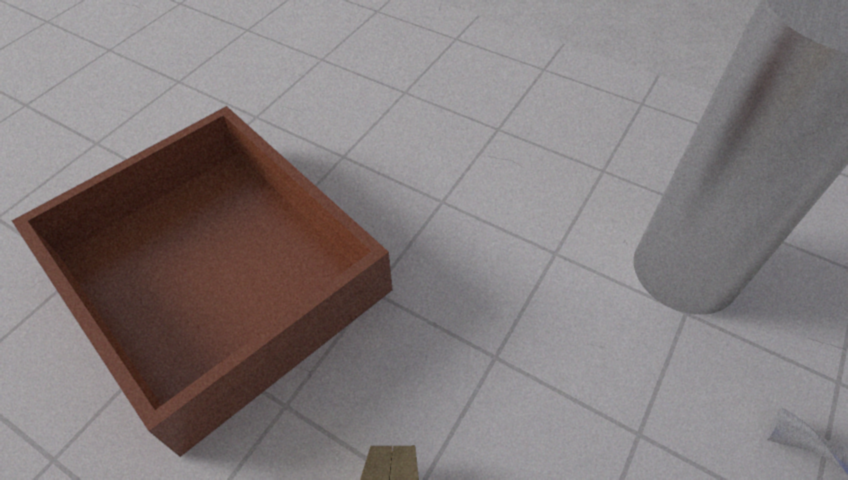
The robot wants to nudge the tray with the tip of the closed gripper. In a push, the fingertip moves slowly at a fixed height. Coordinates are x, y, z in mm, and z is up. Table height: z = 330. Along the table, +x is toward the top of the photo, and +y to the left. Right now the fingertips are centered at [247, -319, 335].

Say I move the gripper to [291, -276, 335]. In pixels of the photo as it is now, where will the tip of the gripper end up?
[269, 328]

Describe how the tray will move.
It slides along with almost no turn.

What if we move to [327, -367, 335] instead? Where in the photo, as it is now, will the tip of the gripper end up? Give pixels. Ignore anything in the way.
[530, 239]
